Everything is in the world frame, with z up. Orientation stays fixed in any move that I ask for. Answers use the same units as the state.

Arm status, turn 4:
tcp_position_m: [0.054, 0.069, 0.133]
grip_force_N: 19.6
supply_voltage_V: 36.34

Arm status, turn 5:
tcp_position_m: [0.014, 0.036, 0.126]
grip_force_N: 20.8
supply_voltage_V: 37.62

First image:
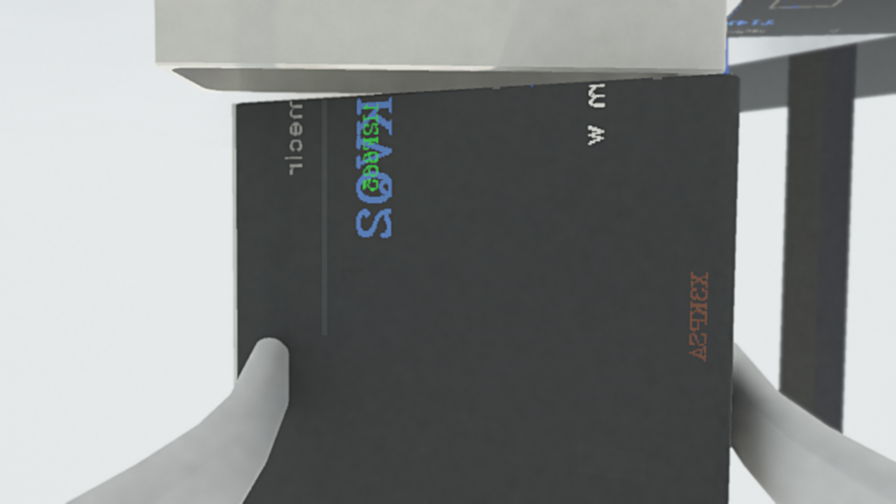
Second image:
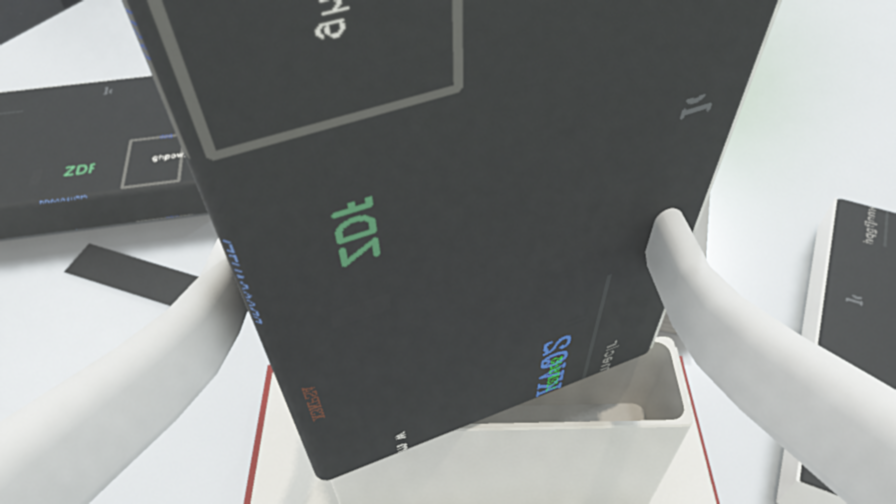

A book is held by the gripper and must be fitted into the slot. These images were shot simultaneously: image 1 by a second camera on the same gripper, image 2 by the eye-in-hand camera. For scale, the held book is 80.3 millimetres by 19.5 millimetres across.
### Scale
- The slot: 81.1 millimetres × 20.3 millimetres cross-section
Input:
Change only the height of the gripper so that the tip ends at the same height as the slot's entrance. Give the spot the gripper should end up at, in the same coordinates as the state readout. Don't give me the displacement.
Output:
[0.014, 0.036, 0.123]
